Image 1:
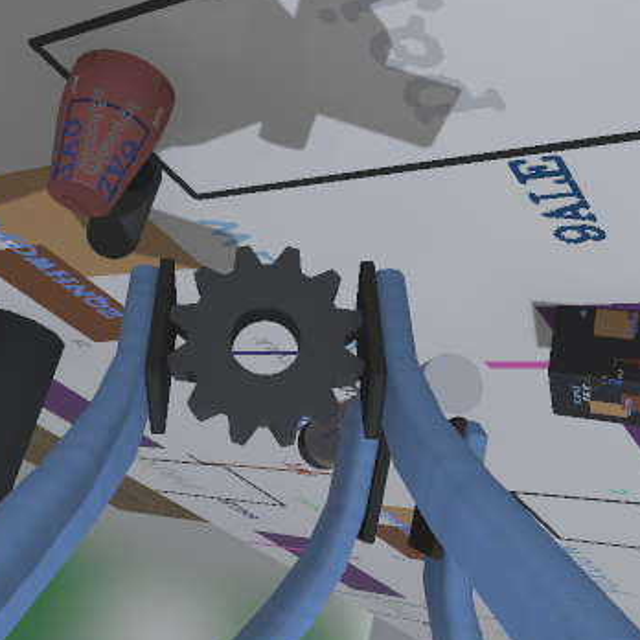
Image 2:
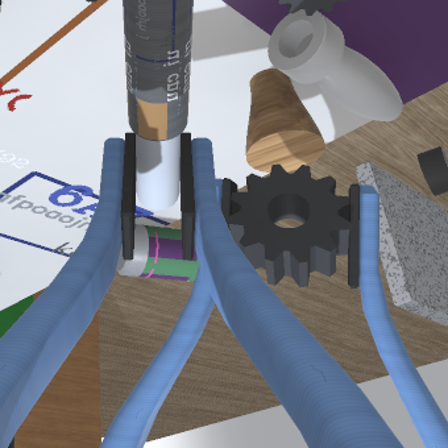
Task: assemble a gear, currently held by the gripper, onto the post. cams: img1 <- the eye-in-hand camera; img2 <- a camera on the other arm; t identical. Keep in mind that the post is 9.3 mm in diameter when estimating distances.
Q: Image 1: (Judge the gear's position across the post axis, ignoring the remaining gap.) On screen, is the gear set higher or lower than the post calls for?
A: higher
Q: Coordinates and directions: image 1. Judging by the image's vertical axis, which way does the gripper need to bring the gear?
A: Down
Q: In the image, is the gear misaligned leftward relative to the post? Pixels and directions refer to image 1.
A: Yes
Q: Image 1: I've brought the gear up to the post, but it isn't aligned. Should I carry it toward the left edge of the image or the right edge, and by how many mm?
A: The right edge, 28.9 mm
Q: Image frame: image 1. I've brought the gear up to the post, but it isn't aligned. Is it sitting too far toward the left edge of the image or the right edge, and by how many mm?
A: The left edge, 28.9 mm
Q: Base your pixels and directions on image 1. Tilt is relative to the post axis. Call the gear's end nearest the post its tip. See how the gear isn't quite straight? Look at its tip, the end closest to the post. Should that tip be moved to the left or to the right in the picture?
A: Left
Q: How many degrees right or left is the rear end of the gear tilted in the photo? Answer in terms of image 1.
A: 10° left.
